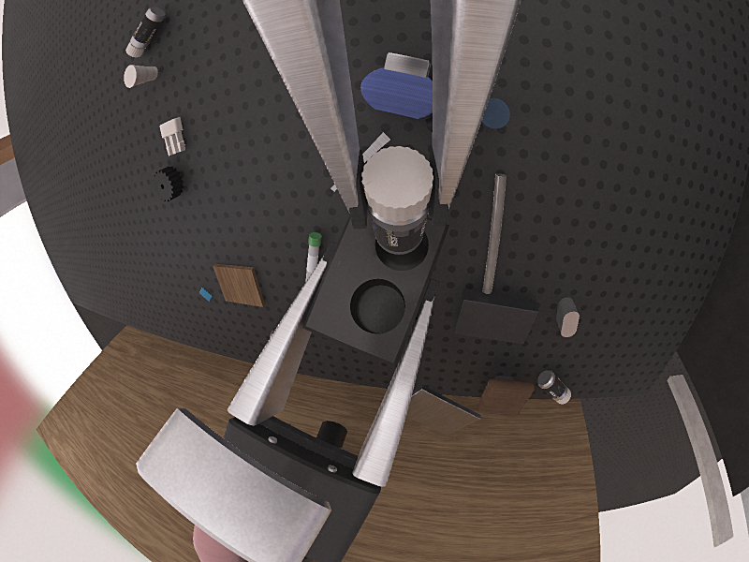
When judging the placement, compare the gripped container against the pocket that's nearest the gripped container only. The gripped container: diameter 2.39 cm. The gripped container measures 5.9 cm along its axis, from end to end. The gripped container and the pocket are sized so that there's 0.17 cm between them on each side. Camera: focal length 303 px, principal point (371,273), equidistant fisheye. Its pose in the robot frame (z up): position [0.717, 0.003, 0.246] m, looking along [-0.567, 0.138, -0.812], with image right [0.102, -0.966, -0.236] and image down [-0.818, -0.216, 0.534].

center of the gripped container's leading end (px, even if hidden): (399,232)
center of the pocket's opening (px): (401,244)
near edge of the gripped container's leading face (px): (399,251)
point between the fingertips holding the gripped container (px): (398,208)
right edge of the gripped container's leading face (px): (419,231)
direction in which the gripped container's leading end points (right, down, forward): [0.09, 0.17, 0.98]
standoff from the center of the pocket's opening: 0.50 cm
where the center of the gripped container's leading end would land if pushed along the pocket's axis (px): (399,235)
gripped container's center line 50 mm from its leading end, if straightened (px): (397,186)
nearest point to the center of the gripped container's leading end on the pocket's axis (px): (401,241)

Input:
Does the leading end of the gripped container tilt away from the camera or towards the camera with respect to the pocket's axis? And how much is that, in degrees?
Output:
0 deg

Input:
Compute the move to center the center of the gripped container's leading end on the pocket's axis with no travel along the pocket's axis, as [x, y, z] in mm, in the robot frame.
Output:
[-3.3, -2.3, 3.2]

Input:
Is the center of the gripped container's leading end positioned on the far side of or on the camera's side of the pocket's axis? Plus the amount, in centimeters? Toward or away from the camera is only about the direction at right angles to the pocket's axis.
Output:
far side, 0.50 cm

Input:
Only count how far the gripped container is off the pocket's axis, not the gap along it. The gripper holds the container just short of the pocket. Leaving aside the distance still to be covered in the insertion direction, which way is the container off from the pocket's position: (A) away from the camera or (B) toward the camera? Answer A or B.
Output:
A

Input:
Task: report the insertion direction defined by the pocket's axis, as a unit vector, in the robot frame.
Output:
[-0.69, 0.00, -0.72]

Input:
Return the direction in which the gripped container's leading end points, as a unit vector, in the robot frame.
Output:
[-0.69, 0.01, -0.72]
